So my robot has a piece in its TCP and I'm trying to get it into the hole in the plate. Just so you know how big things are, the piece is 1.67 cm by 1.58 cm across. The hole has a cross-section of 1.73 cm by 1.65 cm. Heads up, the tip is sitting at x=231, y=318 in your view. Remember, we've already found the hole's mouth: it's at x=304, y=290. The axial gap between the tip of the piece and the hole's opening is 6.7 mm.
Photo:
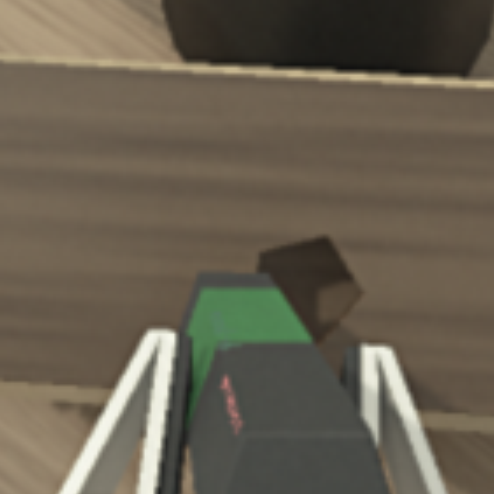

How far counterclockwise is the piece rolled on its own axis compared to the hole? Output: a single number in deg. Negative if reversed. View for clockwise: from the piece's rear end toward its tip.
-15

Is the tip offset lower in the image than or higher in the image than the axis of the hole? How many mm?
Lower, 3.3 mm
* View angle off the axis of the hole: 9°
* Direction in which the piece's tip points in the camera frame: [-0.03, -0.17, 0.99]
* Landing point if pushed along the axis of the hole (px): x=233, y=311
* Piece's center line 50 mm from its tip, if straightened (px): x=216, y=402
